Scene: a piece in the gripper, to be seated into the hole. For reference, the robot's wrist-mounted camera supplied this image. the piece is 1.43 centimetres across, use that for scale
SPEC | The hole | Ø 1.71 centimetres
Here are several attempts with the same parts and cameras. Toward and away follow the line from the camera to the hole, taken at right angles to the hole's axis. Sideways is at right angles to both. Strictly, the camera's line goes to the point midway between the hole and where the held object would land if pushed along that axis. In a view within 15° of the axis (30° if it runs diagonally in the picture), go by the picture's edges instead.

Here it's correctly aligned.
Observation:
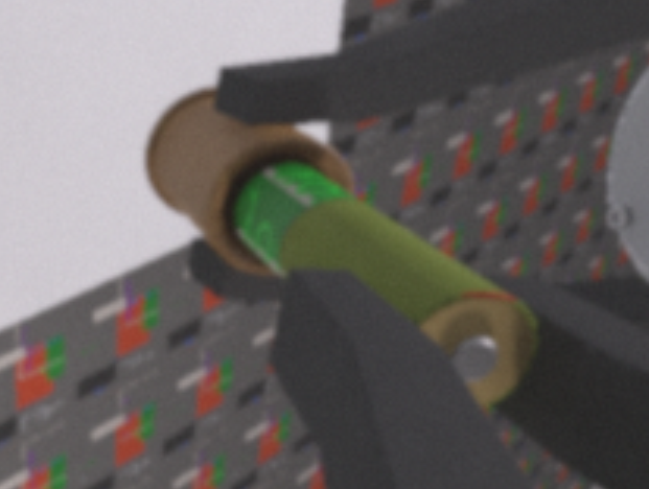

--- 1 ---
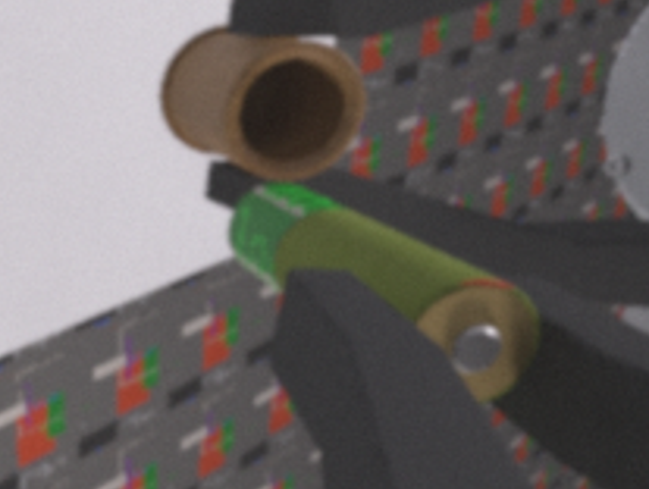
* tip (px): [272, 227]
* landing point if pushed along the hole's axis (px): [245, 210]

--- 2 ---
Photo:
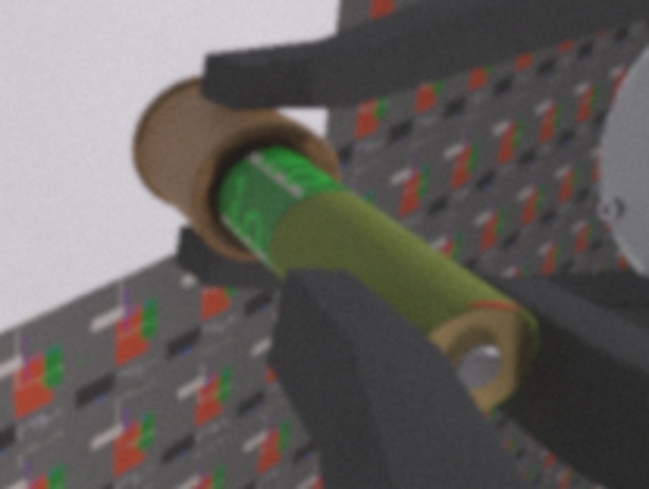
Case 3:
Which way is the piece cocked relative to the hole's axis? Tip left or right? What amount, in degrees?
left, 4°
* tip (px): [265, 193]
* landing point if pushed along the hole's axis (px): [263, 192]

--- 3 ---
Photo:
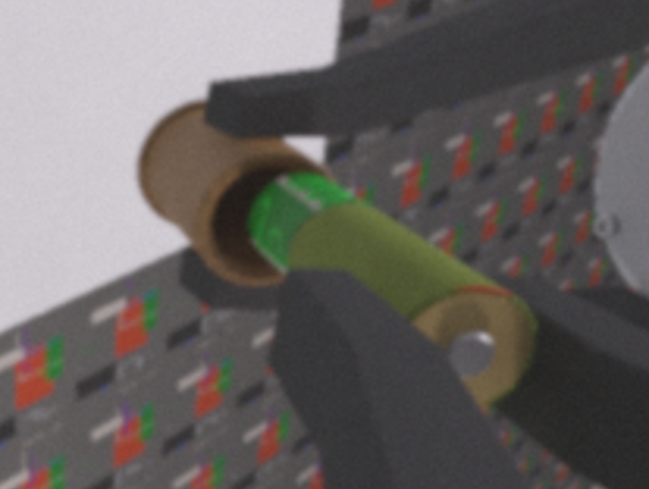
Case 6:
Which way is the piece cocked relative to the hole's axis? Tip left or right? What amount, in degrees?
right, 3°
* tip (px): [296, 218]
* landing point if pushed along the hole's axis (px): [290, 213]

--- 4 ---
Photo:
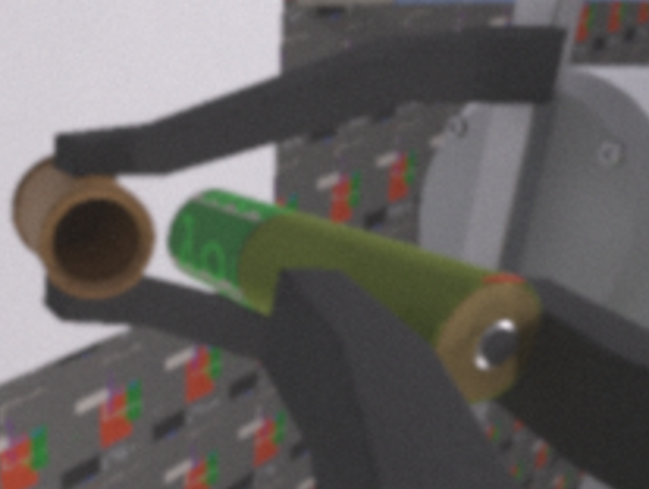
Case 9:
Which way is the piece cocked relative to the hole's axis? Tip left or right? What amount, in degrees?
left, 16°
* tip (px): [206, 233]
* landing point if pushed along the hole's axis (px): [153, 196]

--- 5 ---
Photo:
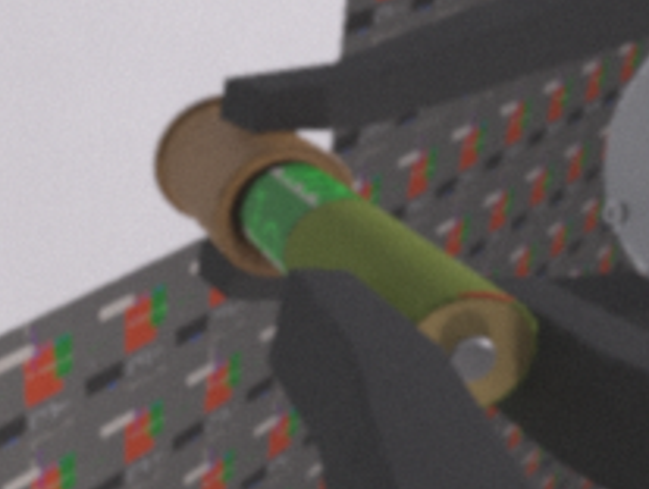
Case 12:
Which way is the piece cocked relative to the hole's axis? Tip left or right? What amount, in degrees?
right, 2°
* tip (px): [290, 209]
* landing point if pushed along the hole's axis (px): [273, 195]

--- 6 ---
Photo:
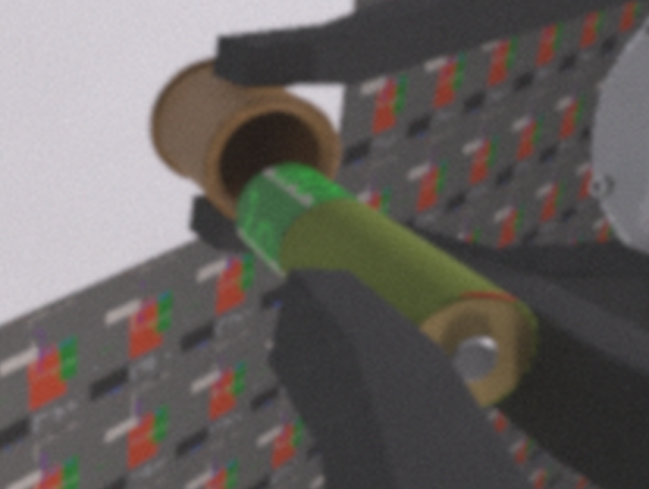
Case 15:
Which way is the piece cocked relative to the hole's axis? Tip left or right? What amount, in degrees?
left, 1°
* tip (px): [282, 209]
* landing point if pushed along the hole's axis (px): [248, 181]

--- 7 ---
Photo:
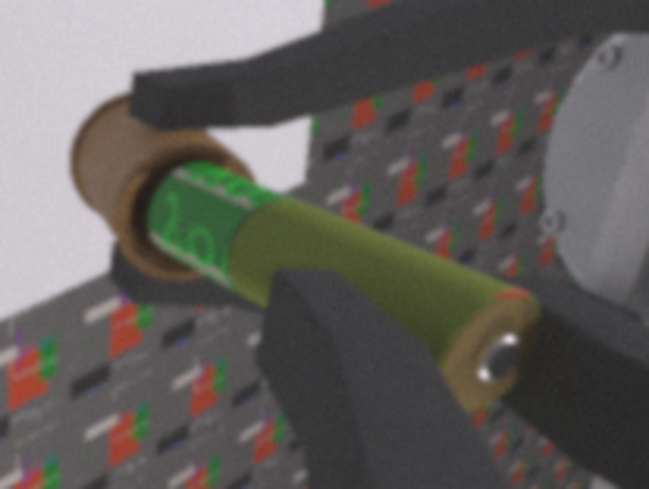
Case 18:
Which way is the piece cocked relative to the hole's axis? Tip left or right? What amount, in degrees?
left, 22°
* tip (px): [187, 208]
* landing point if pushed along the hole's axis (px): [183, 203]
